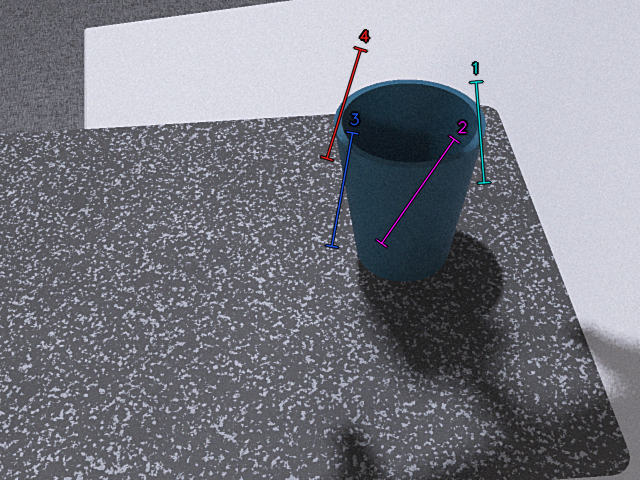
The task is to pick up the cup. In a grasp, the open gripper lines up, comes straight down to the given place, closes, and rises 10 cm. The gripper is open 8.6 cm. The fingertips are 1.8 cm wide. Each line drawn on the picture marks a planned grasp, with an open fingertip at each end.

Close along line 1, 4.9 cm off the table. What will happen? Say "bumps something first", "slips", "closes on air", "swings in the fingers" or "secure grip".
bumps something first
